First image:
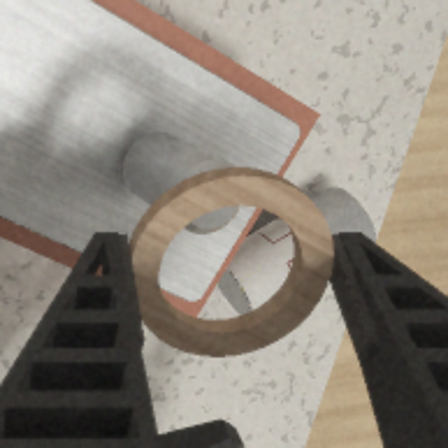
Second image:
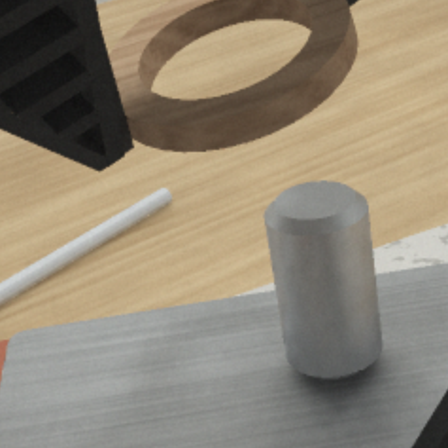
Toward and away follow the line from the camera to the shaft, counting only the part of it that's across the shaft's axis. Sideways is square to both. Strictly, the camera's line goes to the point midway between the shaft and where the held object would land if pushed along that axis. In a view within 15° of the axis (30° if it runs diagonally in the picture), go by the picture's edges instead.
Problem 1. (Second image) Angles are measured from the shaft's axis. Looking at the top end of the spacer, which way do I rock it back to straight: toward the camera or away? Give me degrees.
Away from the camera, 11°
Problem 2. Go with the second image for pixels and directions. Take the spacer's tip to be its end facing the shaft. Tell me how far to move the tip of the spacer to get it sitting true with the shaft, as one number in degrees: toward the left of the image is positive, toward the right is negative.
10°
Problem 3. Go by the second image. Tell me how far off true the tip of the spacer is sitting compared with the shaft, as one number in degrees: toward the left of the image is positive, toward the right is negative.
-10°
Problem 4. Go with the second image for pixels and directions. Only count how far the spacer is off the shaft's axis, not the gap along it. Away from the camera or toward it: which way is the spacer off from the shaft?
toward
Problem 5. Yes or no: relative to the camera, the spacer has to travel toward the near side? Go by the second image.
No
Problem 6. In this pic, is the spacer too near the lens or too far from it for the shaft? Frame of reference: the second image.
Too near
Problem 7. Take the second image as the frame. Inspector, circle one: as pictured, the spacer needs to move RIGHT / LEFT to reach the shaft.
Right
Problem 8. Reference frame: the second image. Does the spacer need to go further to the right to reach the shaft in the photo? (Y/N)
Y
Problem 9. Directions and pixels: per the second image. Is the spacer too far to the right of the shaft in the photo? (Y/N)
N
